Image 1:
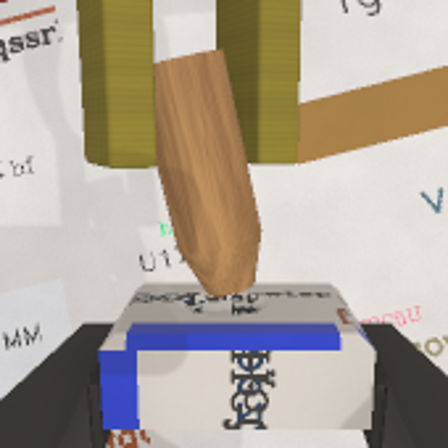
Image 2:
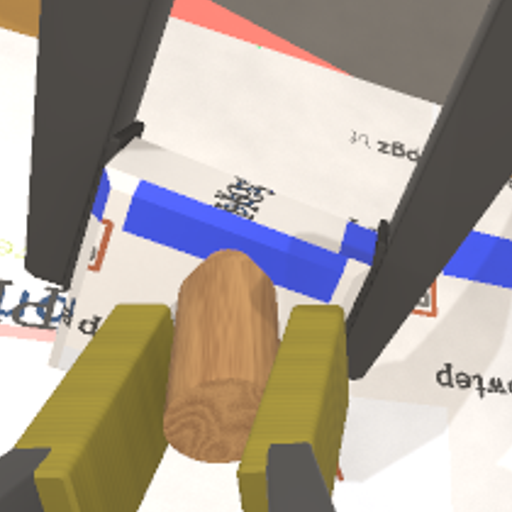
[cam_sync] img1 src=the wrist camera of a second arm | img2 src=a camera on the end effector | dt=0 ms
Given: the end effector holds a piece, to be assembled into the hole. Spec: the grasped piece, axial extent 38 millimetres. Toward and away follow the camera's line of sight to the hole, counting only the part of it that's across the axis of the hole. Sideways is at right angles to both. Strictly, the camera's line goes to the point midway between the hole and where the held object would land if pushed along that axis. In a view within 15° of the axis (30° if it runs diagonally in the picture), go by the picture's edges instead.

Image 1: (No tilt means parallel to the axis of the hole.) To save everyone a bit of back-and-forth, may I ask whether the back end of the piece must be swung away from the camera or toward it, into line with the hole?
Away
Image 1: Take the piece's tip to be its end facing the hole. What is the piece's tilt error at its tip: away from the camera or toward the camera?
The tip is off by 2° away from the camera.
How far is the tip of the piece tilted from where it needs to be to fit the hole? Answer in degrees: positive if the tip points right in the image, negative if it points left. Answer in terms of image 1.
+13°
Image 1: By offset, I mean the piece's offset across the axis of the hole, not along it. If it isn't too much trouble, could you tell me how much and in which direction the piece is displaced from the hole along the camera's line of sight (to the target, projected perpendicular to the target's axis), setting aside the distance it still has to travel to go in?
19.2 mm toward the camera
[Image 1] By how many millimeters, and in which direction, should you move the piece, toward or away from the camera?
19.2 mm away from the camera
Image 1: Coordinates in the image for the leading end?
(231, 288)
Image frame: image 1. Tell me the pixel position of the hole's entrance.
(225, 302)
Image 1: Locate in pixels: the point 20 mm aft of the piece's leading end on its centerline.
(204, 175)
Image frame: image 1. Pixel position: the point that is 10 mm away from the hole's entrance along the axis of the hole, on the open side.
(225, 254)
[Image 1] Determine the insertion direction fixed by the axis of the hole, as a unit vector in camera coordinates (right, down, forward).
[0.00, 0.97, 0.26]
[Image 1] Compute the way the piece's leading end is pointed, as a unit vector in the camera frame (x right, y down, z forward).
[0.22, 0.93, 0.29]
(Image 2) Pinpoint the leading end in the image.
(229, 270)
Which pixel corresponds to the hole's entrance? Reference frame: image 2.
(215, 334)
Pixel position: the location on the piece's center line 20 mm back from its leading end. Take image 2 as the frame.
(227, 339)
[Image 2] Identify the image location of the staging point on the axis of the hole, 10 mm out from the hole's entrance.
(200, 365)
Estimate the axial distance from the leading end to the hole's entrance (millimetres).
7.4 mm
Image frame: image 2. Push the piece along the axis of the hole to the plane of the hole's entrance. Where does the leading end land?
(239, 250)
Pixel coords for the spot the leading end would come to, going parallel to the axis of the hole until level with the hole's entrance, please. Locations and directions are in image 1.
(231, 329)
